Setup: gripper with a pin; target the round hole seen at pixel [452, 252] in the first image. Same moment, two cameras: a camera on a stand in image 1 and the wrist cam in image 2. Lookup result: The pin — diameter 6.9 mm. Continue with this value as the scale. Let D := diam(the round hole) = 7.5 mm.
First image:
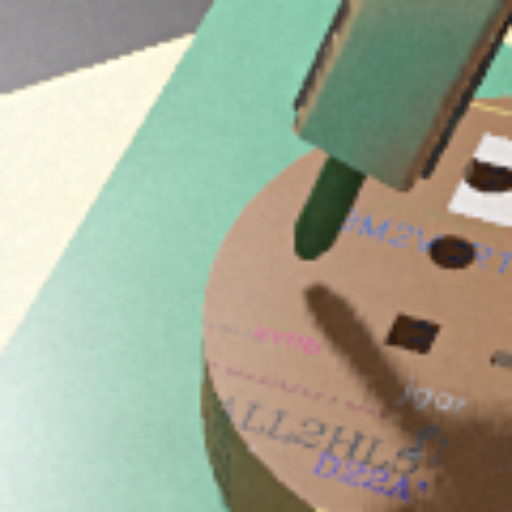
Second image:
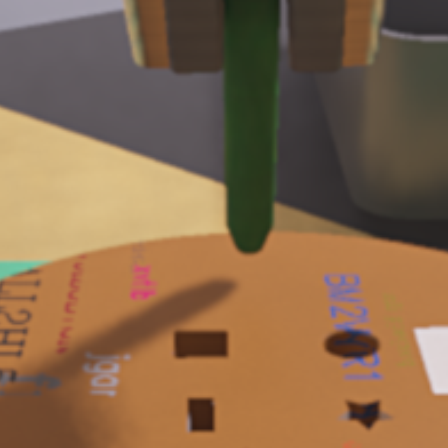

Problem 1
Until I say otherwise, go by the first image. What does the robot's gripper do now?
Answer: Tilt the pin's top 16 degrees left and 6 degrees away from the camera, pivoting on its tip. Move the pin 23.2 mm right and 6.4 mm away from the camera. Then slide it straight in.
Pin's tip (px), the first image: (306,250)
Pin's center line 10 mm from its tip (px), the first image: (325,211)
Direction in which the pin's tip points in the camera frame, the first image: [-0.27, 0.58, 0.77]
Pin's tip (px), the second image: (249,244)
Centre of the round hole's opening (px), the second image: (350,343)
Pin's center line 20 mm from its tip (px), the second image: (250,126)
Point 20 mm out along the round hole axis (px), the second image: (362,199)
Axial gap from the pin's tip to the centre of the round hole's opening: 4.6 mm
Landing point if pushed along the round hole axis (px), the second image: (248,274)
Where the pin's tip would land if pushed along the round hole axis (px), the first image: (305,271)
